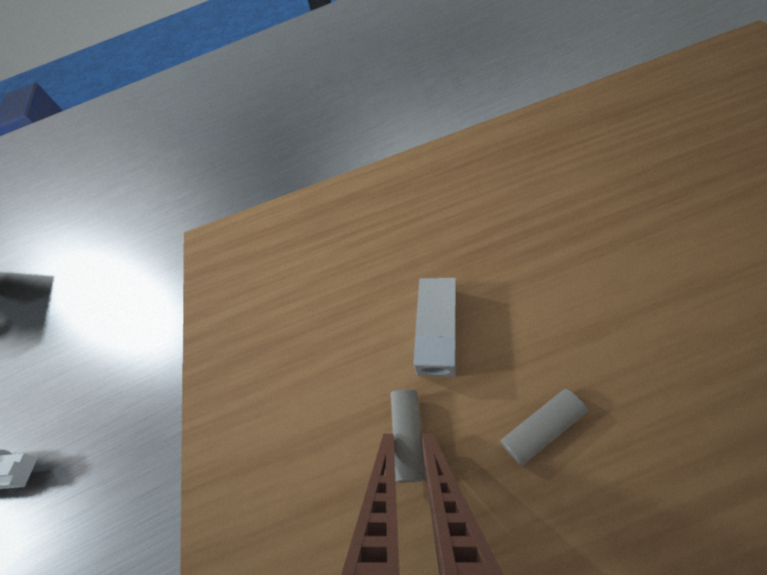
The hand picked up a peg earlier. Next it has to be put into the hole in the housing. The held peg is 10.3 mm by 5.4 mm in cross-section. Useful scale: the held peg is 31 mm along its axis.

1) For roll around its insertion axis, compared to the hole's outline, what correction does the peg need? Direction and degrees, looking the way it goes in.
Counterclockwise 10°
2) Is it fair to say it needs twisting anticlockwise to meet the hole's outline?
Yes
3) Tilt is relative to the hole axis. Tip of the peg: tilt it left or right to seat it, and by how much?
Right by 9°
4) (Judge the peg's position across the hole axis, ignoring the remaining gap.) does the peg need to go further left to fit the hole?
no
